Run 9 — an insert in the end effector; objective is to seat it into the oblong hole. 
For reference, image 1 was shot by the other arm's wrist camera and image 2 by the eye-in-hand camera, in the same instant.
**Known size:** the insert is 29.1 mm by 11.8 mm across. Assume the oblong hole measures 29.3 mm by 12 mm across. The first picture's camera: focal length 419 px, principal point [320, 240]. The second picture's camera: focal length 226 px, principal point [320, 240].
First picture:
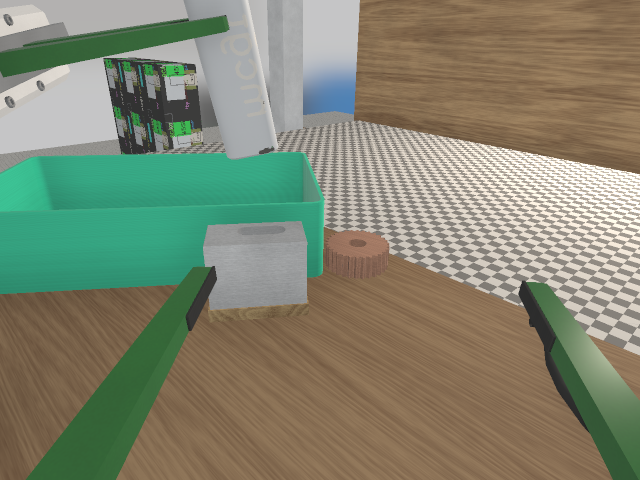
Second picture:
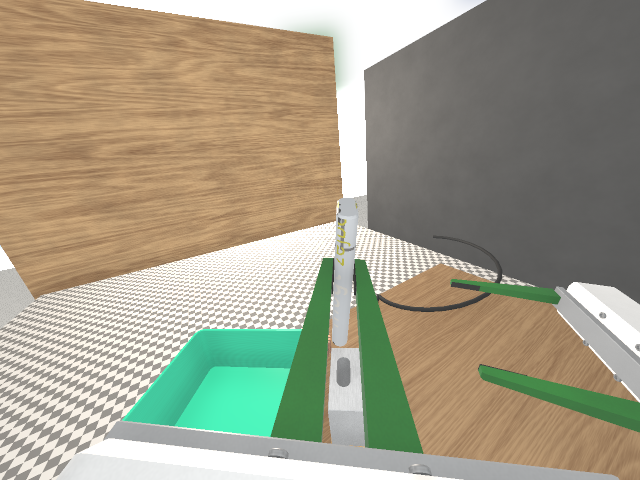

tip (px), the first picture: [253, 153]
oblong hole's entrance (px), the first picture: [261, 230]
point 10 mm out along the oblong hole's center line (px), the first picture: [260, 215]
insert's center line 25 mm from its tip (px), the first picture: [242, 108]
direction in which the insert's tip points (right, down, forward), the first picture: [0.14, 0.83, 0.54]
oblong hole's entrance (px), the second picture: [343, 371]
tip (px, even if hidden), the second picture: [339, 330]
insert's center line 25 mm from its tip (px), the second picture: [341, 308]
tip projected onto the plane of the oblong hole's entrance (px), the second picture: [343, 373]
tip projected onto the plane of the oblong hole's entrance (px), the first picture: [257, 230]

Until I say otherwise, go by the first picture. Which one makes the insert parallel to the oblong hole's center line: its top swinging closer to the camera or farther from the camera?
farther

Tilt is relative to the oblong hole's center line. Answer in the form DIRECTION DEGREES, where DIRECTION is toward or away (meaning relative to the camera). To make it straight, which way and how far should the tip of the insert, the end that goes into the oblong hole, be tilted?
toward 6.3

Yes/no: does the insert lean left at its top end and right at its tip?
yes

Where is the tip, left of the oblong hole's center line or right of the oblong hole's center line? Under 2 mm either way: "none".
left

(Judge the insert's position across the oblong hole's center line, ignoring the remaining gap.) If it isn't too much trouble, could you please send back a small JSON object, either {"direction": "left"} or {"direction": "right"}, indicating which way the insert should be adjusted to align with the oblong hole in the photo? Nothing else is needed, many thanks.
{"direction": "right"}

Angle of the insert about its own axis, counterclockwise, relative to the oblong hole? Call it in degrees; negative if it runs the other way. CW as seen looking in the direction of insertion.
-0.1
